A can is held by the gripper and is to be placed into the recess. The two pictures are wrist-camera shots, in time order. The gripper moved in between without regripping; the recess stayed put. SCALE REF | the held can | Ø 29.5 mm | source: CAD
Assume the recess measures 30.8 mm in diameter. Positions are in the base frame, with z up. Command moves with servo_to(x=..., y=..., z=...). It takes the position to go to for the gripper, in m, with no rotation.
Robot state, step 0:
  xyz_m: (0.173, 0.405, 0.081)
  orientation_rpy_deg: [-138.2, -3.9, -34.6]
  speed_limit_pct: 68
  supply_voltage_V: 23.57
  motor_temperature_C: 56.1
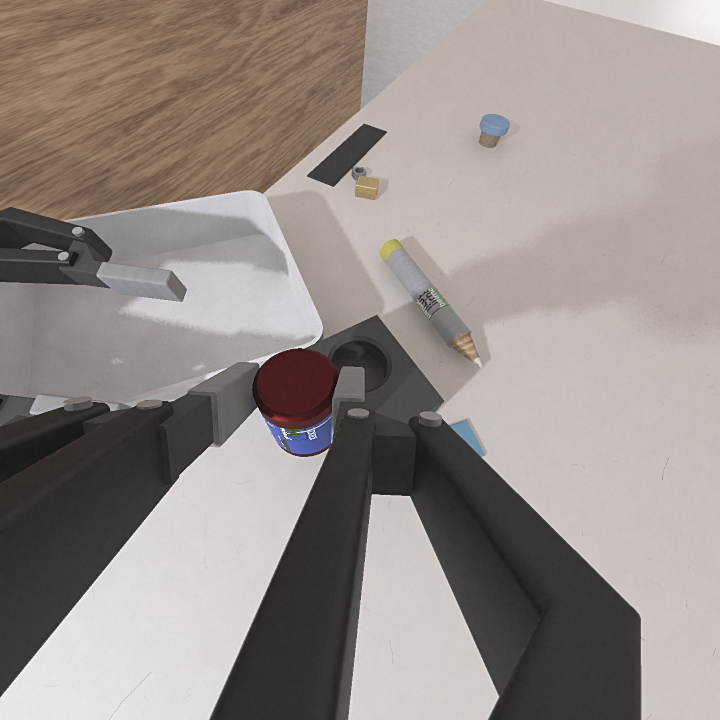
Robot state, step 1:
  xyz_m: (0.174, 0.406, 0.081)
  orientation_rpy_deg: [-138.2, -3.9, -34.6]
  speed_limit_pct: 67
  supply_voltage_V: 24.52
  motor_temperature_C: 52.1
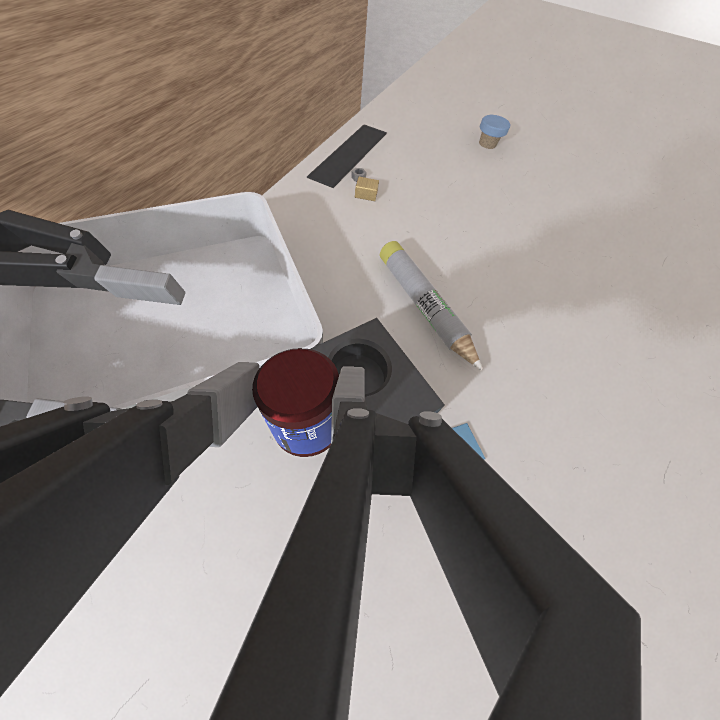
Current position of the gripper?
(0.174, 0.406, 0.081)

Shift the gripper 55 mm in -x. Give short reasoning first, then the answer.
Now at (0.174, 0.406, 0.081)
Move by (-0.055, 0.000, 0.000)
x: 0.174 - 0.055 = 0.119
y: 0.406 + 0.000 = 0.406
z: 0.081 + 0.000 = 0.081
Final answer: servo_to(x=0.119, y=0.406, z=0.081)
